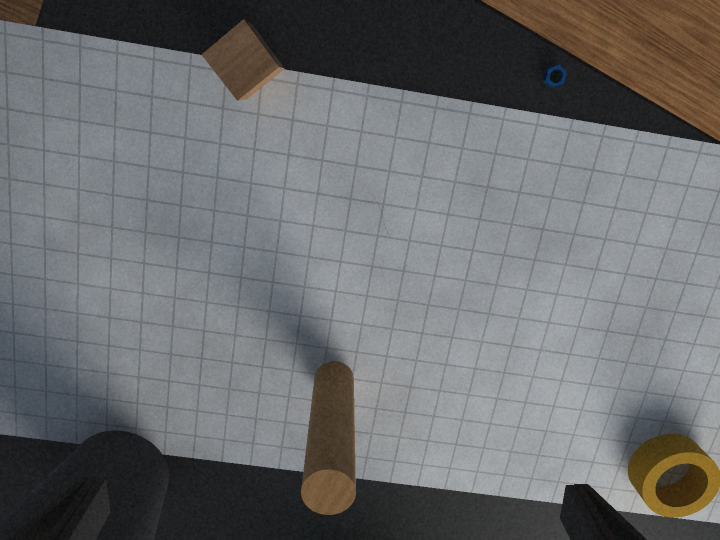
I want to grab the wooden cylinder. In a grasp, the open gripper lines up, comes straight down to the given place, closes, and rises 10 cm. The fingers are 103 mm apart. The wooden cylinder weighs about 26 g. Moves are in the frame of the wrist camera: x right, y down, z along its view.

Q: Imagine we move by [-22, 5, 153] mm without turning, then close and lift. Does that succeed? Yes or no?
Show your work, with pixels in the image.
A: Open fingertips: [201, 381] and [408, 385]
Their height above the table: 50 mm
Way in: clear.
Between the pads: nothing. They close 9 mm to the side of it.
Answer: No
